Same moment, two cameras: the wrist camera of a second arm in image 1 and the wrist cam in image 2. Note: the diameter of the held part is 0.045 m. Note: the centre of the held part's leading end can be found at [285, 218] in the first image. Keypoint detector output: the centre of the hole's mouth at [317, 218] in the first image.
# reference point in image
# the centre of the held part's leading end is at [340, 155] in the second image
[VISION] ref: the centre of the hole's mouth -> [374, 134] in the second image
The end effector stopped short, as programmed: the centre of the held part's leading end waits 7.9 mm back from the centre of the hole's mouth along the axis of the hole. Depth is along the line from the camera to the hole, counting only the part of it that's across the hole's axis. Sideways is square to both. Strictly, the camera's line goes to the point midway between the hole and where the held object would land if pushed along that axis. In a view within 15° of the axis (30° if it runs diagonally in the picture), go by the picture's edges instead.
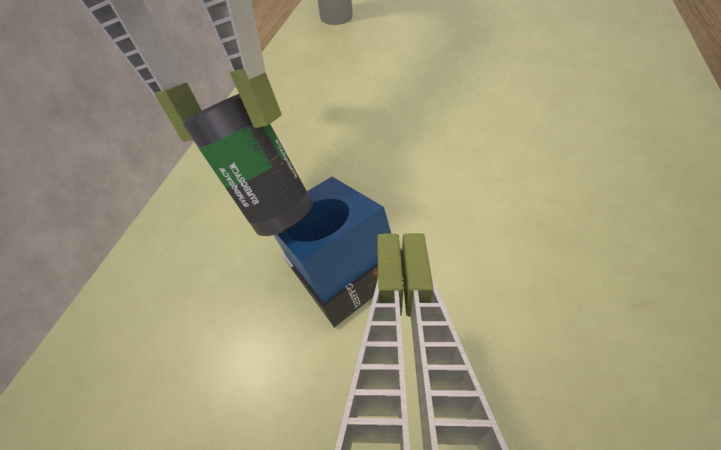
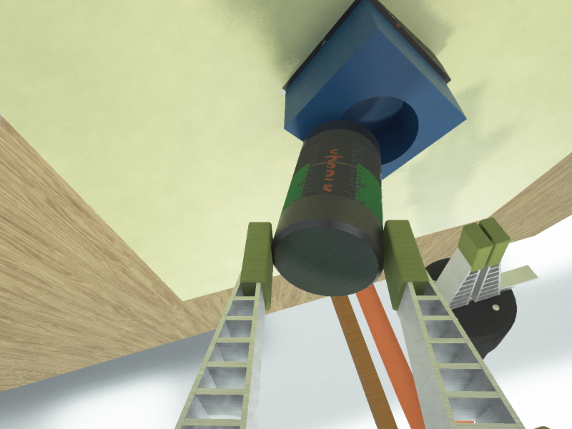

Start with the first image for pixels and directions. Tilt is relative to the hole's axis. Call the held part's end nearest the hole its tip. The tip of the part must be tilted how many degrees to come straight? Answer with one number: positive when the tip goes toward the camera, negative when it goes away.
-12°
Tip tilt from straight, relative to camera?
12° toward the camera.
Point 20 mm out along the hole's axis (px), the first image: [307, 196]
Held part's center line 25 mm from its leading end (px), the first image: [267, 188]
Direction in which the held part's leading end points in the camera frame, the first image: [0.38, 0.80, 0.46]
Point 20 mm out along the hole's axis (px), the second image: [380, 157]
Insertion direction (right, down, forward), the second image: [0.02, -0.75, 0.66]
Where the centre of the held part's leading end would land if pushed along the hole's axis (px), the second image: [339, 146]
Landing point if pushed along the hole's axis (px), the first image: [290, 227]
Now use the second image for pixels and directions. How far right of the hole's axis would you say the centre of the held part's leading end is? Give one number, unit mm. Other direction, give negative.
-21.2
